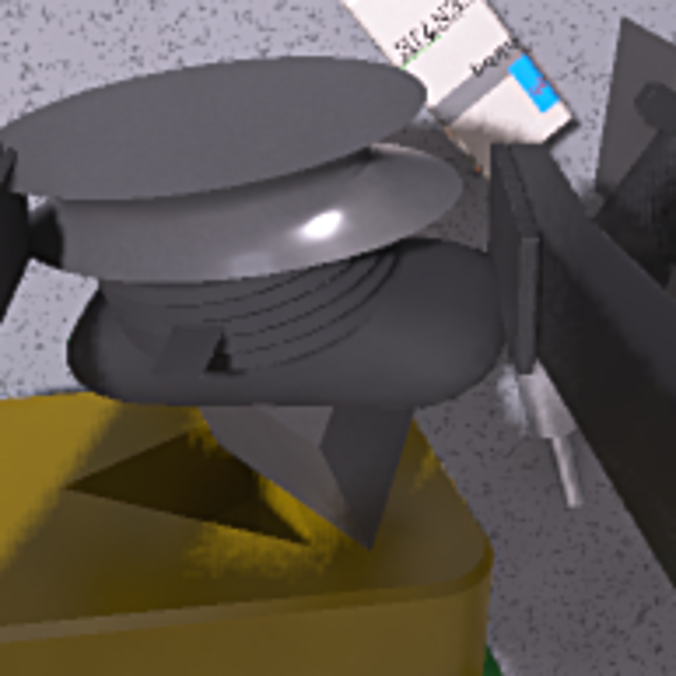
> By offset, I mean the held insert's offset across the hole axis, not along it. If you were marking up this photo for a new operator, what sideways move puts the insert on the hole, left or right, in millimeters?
Left, 17 mm
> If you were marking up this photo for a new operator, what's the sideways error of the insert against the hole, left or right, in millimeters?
Right, 17 mm
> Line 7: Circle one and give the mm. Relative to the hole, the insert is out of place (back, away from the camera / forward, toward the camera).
Forward, toward the camera, 1 mm
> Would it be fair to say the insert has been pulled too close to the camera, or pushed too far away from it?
pulled
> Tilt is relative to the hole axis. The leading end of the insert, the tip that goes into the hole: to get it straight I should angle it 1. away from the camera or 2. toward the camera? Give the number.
2
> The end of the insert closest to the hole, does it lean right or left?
It leans right.
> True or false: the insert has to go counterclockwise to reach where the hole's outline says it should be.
True.
